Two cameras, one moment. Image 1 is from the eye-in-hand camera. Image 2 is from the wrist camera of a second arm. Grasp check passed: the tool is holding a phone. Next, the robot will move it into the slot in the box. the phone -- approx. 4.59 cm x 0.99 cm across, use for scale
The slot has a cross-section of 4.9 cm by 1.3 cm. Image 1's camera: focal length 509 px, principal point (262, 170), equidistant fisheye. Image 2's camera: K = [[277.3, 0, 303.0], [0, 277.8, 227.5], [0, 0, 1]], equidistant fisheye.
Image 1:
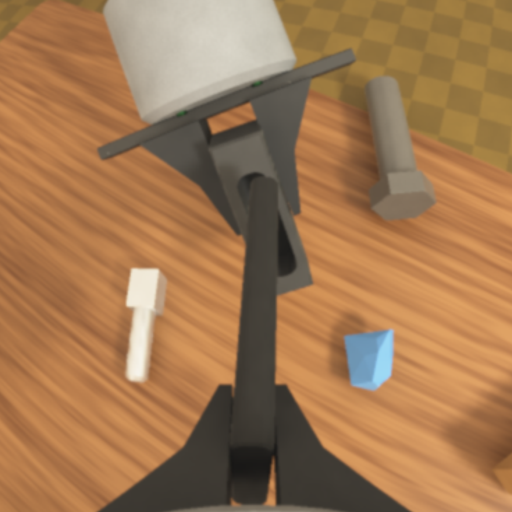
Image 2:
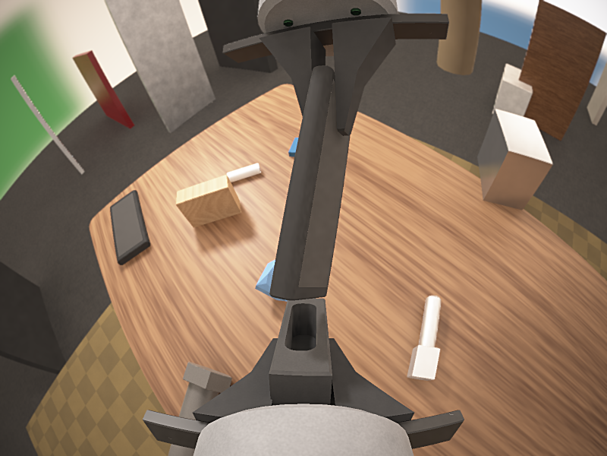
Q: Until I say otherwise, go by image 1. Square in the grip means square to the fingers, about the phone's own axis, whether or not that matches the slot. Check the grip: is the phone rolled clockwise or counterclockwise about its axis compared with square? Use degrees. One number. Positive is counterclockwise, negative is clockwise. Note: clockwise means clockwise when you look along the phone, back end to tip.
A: -1
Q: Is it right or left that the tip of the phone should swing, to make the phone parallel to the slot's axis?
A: left
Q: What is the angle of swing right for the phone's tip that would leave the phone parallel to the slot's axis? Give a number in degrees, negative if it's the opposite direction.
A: -4
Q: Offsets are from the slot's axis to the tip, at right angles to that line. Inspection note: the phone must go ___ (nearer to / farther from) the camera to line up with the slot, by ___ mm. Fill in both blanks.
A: Farther from, 8.5 mm
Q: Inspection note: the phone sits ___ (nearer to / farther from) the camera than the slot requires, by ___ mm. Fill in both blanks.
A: Nearer to, 8.5 mm
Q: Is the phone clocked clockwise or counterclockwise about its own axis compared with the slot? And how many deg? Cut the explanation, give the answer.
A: 21° clockwise
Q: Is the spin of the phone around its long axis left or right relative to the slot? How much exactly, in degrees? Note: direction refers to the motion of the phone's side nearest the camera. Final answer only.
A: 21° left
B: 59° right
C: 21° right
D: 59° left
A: C
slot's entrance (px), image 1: (268, 227)
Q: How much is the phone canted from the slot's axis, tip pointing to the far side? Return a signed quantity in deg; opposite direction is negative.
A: -18
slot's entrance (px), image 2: (302, 323)
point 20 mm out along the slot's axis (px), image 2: (302, 283)
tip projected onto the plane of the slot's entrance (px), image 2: (301, 331)
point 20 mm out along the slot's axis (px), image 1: (270, 248)
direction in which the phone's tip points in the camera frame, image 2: [-0.17, 0.97, -0.15]
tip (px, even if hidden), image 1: (262, 224)
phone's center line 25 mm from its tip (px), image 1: (260, 273)
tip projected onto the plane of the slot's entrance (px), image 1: (261, 208)
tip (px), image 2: (301, 296)
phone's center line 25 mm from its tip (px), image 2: (311, 238)
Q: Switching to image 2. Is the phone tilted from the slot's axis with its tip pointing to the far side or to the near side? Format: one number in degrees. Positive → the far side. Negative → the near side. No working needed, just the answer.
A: -16
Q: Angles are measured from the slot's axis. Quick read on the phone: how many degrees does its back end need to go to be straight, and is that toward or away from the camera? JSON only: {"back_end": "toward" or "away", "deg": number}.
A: {"back_end": "toward", "deg": 16}
